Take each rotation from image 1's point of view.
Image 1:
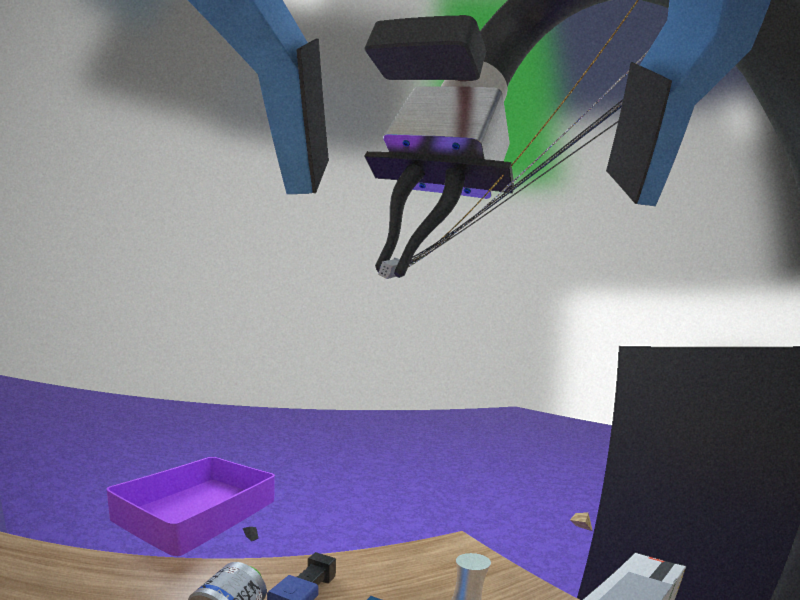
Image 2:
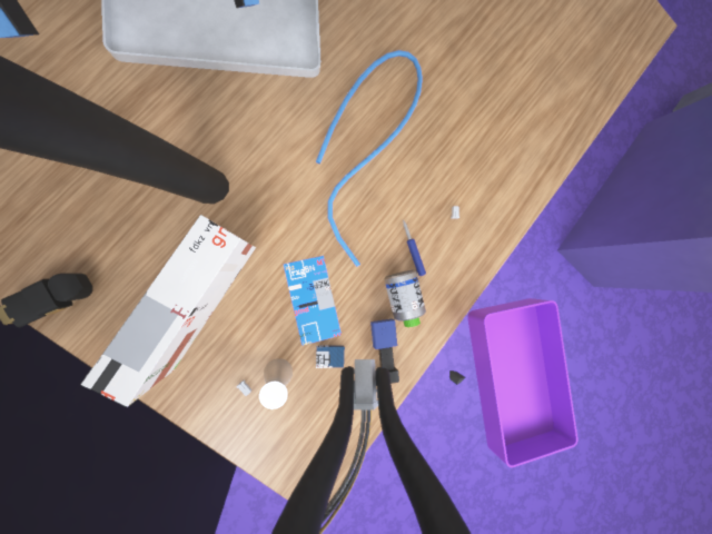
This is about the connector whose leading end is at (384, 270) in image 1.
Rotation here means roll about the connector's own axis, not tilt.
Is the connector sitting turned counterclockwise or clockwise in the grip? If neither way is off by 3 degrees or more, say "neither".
Clockwise
